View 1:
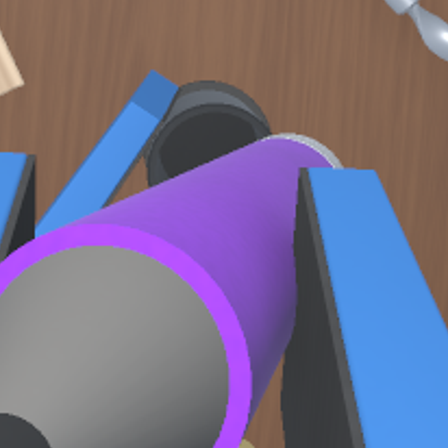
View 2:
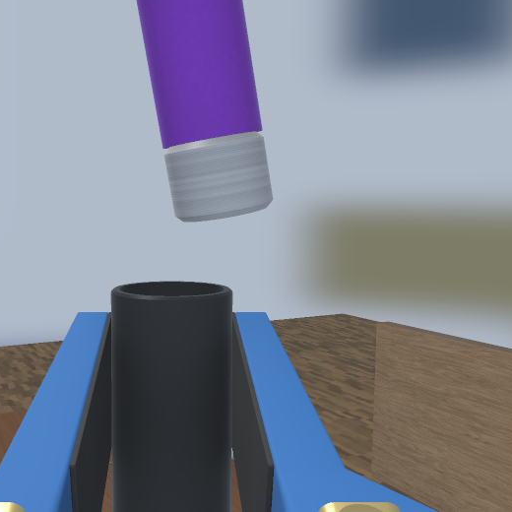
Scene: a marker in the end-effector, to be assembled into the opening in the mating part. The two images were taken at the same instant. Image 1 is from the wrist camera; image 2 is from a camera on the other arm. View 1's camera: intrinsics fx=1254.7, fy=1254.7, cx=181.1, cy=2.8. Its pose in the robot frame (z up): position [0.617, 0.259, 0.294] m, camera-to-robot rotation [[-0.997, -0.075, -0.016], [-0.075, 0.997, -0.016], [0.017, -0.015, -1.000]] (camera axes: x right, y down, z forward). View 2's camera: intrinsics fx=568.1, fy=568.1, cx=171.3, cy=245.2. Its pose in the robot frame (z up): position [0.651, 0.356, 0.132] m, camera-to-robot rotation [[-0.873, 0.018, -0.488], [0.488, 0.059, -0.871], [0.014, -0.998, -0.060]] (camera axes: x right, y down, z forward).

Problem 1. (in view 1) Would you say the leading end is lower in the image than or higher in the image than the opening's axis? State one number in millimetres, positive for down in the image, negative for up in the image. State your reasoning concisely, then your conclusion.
Leading end at (288, 195), opening at (215, 172)
Gap along the axis ≈ 11.7 mm
Pushed straight in, it lands at (281, 184)
Its miss has a component of 12.3 px down in the image
Scale that way ≈ 7.25 px/mm
Offset = 12.3 / 7.25 = 1.7 mm
So: 1.7
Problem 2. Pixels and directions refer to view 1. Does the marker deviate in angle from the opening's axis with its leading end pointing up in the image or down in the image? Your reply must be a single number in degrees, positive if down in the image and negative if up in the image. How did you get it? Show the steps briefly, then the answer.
Leading end at (288, 195)
50 mm back along its center line: (232, 249)
If it were straight, that would be at (340, 268)
The difference has a component of 17.6 px up in the image
At about 11.22 px/mm, that's 17.6 / 11.22 = 1.6 mm
Its back end leans asin(1.6 / 50) = 2° that way, so its leading end points down in the image
So: 2
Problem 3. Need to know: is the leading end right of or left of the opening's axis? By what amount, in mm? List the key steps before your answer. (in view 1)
Leading end at (288, 195), opening at (215, 172)
Gap along the axis ≈ 11.7 mm
Pushed straight in, it lands at (281, 184)
Its miss has a component of 65.9 px right
Scale that way ≈ 7.23 px/mm
Offset = 65.9 / 7.23 = 9.1 mm
So: right, 9.1 mm
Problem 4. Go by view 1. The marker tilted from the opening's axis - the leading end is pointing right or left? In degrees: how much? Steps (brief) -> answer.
Leading end at (288, 195)
50 mm back along its center line: (232, 249)
If it were straight, that would be at (340, 268)
The difference has a component of 106.5 px left
At about 11.17 px/mm, that's 106.5 / 11.17 = 9.5 mm
Its back end leans asin(9.5 / 50) = 11° that way, so its leading end points right
So: right, 11°
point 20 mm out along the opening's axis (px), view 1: (220, 190)
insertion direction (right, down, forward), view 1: [-0.01, 0.02, 1.00]
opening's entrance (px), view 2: (171, 288)
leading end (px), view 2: (224, 213)
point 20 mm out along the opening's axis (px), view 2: (171, 159)
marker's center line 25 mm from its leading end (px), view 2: (198, 55)
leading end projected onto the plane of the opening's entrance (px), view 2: (224, 285)
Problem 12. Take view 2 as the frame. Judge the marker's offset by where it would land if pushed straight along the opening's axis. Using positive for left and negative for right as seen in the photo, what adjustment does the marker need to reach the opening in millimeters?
+8.4 mm
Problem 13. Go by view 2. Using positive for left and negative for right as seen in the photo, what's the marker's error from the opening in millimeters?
-8.4 mm
